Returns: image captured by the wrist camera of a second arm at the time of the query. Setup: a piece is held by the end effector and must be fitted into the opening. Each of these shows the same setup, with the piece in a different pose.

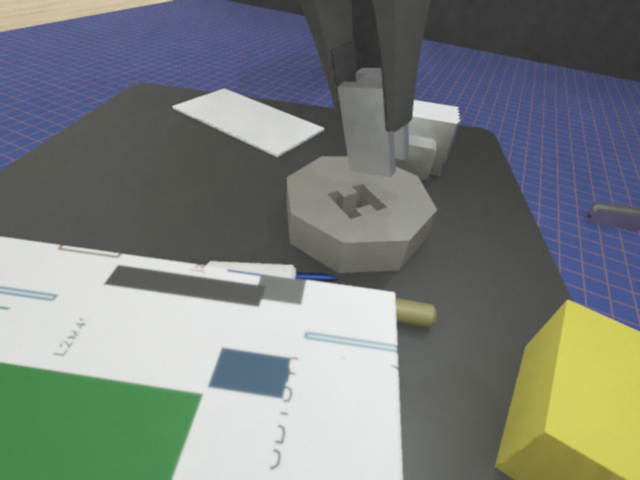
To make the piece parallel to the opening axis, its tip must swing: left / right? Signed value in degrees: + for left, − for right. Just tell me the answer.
14.7

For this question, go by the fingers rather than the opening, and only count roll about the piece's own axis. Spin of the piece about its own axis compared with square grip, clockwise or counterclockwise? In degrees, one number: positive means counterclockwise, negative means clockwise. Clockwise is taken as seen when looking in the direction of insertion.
14.9

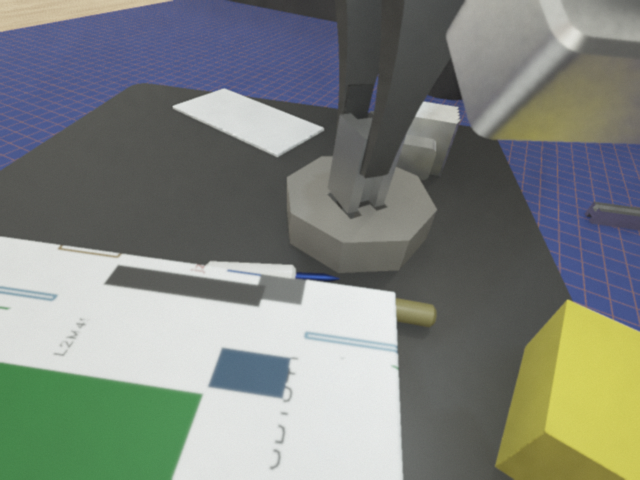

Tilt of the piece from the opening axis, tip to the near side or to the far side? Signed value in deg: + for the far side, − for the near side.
1.4

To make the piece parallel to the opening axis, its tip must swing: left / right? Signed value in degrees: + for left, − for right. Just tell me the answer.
-3.2

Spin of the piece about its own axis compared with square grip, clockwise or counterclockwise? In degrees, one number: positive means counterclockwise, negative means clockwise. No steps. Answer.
3.8

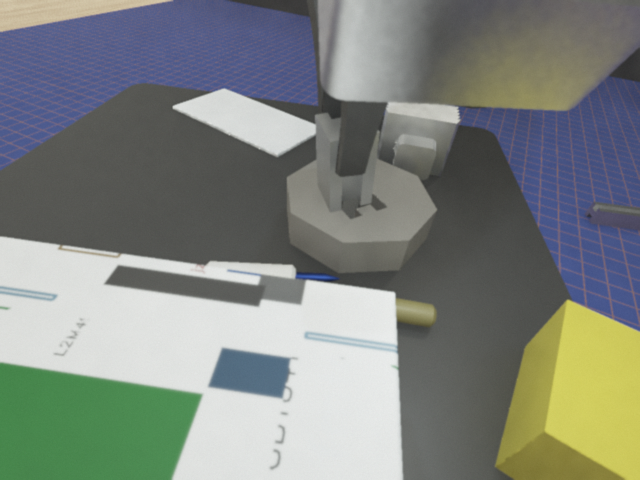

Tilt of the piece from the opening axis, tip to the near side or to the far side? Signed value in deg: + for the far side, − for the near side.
7.3

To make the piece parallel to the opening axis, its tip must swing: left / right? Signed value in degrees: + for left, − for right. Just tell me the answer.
4.3

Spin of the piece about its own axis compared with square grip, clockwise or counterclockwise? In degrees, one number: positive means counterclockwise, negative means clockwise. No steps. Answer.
-0.3

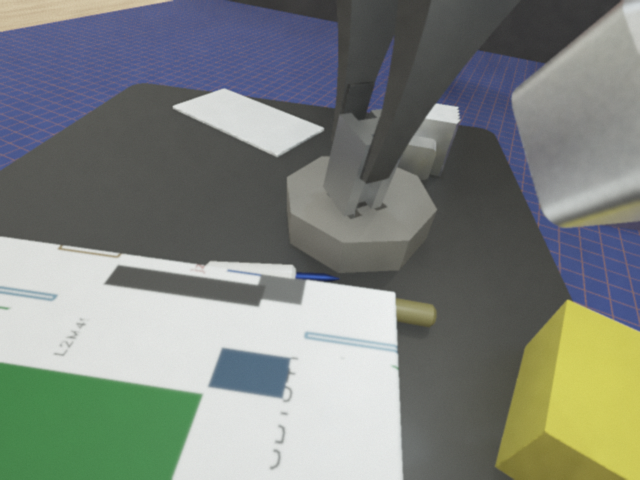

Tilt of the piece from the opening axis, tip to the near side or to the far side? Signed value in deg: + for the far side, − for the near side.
6.0

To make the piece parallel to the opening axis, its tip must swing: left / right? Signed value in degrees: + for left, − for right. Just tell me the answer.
-6.6

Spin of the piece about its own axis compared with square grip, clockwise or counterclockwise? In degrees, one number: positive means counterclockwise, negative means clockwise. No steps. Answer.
0.0

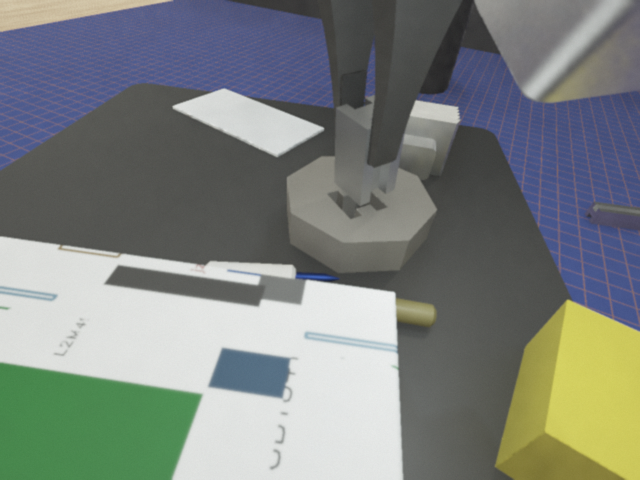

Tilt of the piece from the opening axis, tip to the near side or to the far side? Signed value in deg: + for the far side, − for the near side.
5.3

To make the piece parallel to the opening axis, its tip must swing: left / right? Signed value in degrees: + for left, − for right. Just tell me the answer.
3.9

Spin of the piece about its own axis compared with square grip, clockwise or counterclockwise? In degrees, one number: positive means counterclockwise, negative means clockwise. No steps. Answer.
3.7

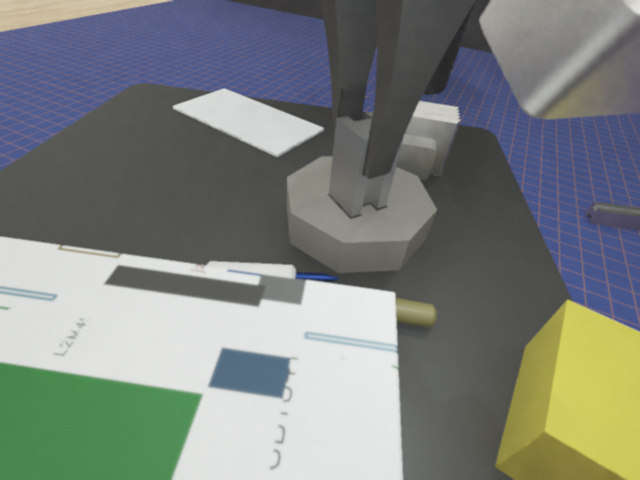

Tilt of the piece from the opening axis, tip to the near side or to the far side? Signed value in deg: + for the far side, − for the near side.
0.0

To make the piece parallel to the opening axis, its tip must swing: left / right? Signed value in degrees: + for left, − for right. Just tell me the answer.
0.0

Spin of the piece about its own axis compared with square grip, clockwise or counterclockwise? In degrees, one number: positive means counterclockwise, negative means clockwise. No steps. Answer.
0.0

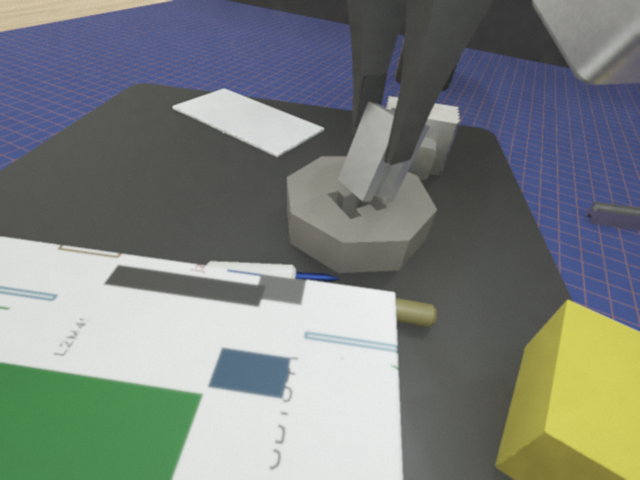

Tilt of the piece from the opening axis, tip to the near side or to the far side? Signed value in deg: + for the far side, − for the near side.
-14.0

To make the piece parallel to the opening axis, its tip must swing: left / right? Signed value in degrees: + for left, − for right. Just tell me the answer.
-12.4

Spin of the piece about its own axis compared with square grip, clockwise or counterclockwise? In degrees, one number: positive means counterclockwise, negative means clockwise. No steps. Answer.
-0.3

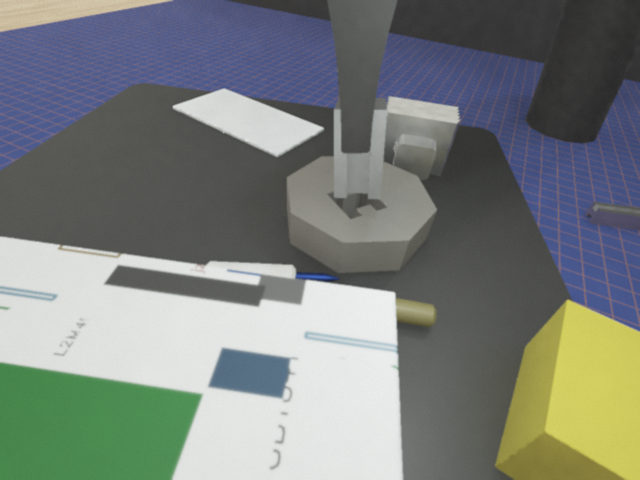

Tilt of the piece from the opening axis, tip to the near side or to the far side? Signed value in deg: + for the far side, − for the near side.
-8.5

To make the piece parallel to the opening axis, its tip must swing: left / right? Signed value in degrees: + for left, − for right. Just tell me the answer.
7.1

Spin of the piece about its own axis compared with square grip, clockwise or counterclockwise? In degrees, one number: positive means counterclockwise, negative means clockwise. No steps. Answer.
-6.0
